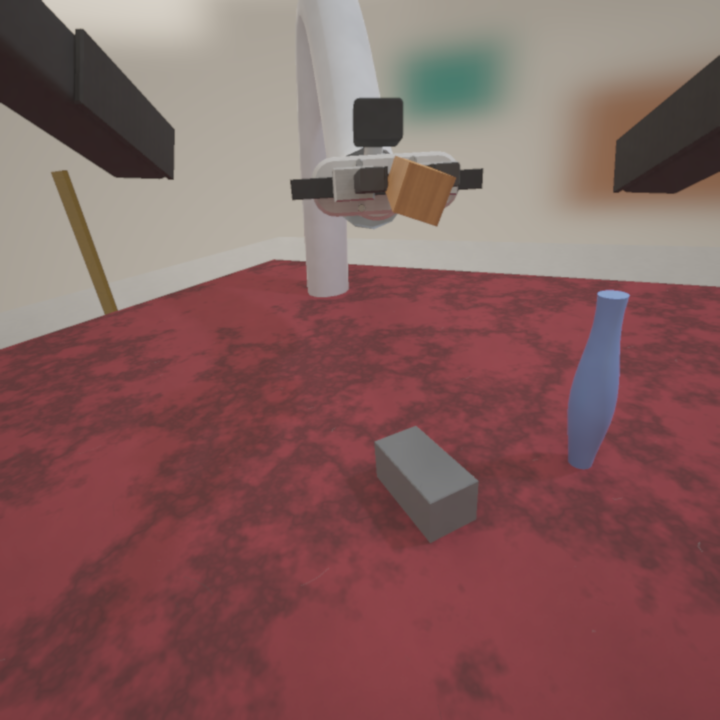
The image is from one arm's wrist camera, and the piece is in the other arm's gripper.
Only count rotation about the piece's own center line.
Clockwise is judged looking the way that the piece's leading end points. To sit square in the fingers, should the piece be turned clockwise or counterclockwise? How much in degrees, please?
clockwise, 20 degrees

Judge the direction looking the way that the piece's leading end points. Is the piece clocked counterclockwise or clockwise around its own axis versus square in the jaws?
counterclockwise

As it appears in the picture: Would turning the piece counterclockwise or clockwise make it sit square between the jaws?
counterclockwise

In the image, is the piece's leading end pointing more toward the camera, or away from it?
toward

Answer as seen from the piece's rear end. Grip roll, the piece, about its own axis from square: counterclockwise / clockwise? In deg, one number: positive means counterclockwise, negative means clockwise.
20
